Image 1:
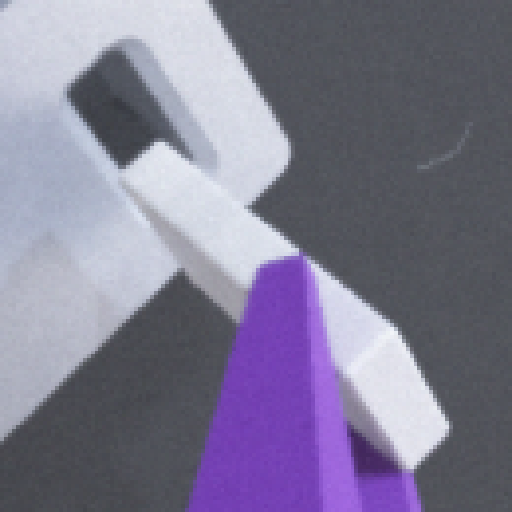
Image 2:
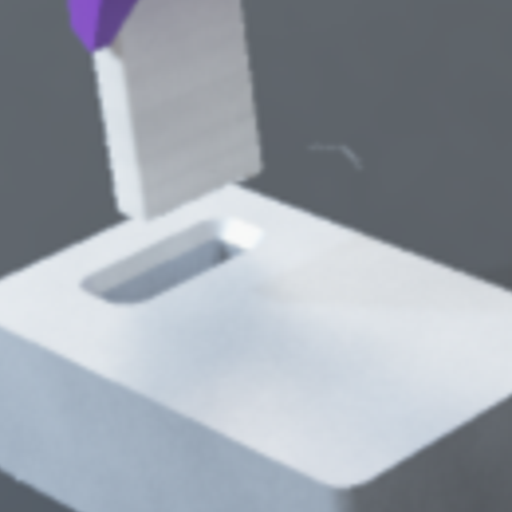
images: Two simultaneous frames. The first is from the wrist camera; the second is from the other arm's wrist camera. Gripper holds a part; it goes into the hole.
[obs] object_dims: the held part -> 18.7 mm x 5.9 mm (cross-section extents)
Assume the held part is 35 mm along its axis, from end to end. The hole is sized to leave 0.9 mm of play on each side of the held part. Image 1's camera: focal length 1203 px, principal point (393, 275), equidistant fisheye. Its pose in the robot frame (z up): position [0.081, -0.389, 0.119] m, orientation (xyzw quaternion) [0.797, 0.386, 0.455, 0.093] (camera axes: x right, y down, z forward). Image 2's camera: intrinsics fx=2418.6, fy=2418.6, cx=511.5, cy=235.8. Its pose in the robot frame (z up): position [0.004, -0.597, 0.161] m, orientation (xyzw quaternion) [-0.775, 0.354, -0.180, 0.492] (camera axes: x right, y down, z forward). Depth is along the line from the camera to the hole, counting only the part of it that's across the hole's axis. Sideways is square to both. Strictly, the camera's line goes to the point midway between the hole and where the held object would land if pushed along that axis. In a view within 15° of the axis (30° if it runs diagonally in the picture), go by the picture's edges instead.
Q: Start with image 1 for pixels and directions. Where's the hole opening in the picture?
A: (143, 137)
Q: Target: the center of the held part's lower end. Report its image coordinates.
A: (175, 212)
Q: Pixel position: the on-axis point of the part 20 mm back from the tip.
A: (294, 315)
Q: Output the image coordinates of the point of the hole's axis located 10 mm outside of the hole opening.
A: (194, 179)
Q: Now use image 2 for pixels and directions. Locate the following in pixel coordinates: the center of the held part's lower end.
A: (192, 192)
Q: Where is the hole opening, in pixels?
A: (173, 260)
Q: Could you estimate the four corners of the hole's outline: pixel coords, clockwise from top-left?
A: (90, 282), (215, 222), (254, 238), (128, 300)
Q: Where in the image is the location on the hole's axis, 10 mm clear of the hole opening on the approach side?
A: (162, 189)
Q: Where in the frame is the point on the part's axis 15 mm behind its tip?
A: (176, 81)
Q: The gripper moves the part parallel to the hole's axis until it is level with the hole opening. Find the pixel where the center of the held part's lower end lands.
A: (202, 262)
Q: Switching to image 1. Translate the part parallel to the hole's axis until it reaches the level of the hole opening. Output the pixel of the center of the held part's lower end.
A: (126, 169)
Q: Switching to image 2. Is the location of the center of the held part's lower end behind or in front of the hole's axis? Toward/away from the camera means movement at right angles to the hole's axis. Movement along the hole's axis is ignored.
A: In front
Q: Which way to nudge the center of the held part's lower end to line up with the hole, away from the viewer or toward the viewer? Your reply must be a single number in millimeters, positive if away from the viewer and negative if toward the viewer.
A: +1.8
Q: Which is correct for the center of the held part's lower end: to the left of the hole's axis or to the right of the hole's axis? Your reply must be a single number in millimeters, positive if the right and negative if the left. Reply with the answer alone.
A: +3.5
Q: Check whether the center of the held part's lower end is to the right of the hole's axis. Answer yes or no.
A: Yes
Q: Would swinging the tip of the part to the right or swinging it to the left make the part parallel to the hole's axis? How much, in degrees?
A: 0 degrees
